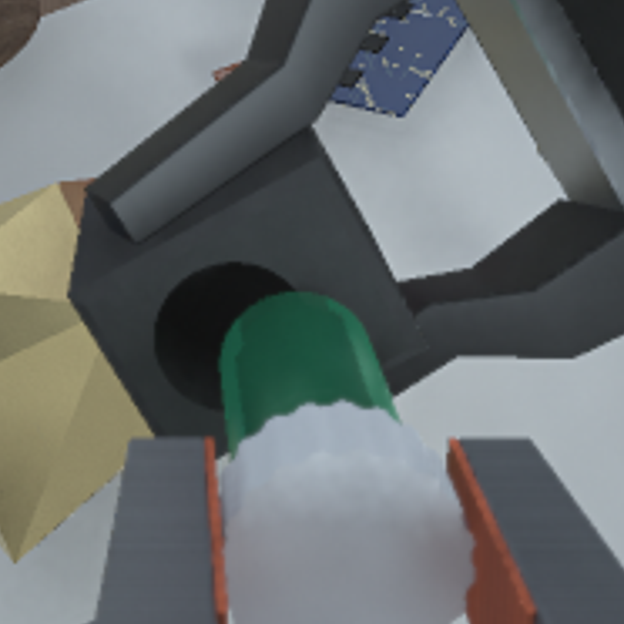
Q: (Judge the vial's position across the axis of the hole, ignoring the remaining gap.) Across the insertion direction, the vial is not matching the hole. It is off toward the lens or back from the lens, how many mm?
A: Back from the lens, 4 mm.

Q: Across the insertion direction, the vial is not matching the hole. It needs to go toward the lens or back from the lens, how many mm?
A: Toward the lens, 4 mm.

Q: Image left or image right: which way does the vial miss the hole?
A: Image right

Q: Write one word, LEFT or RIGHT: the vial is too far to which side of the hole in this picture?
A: RIGHT
